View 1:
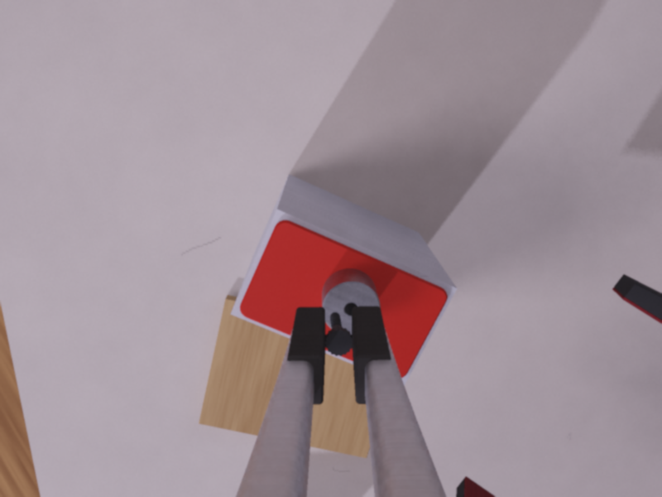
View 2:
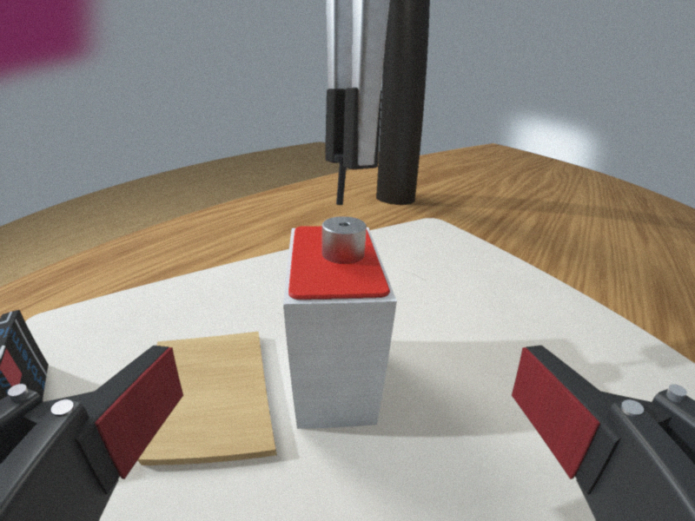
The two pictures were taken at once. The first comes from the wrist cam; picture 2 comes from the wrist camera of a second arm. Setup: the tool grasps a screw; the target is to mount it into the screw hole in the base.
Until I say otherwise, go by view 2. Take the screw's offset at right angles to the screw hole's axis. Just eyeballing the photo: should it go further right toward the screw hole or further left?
It should go further right.
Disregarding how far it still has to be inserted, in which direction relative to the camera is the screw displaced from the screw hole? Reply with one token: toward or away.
away
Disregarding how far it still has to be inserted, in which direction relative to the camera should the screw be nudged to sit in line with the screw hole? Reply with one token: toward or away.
toward
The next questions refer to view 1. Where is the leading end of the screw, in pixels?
(335, 316)
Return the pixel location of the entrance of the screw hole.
(351, 309)
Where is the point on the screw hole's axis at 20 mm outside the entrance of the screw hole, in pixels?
(355, 337)
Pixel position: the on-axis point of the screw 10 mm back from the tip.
(336, 329)
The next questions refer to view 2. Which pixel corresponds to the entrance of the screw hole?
(344, 224)
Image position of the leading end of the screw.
(339, 204)
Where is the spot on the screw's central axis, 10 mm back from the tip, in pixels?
(341, 180)
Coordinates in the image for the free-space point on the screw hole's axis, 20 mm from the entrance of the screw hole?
(346, 174)
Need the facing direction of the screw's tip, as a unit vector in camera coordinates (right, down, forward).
[-0.09, 0.88, 0.47]
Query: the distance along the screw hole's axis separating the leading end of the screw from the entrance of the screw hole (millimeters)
6.6
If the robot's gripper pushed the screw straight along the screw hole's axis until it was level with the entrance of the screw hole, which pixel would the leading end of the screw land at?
(339, 219)
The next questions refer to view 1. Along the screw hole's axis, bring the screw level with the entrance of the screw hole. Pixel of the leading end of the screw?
(334, 308)
